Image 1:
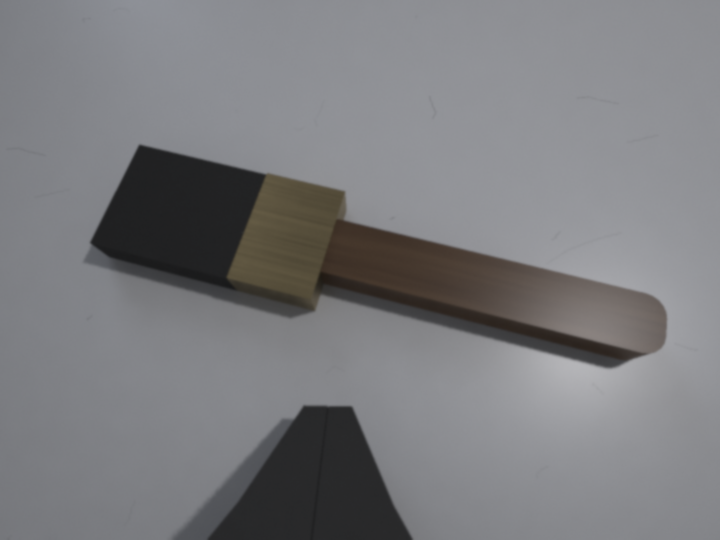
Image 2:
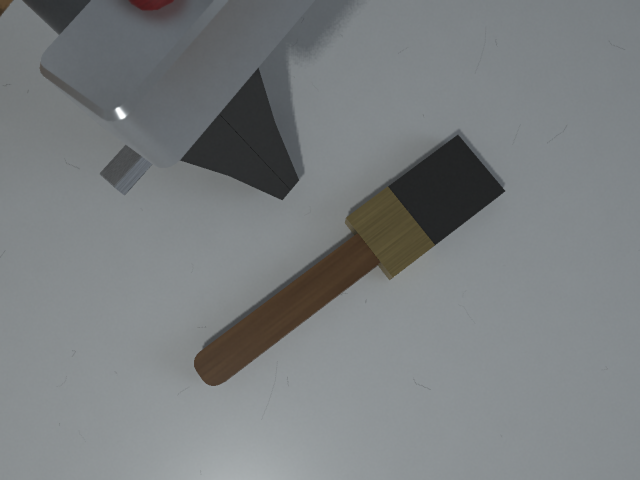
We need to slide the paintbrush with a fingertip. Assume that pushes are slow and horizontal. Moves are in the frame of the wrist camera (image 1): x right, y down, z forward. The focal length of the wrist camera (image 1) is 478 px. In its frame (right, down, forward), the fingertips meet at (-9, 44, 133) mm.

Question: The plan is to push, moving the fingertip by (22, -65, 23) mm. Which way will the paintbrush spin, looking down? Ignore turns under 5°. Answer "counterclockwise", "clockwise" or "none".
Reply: counterclockwise

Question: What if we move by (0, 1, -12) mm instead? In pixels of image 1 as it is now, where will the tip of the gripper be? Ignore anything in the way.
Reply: (325, 445)

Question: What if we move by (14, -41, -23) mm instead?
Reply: (384, 281)
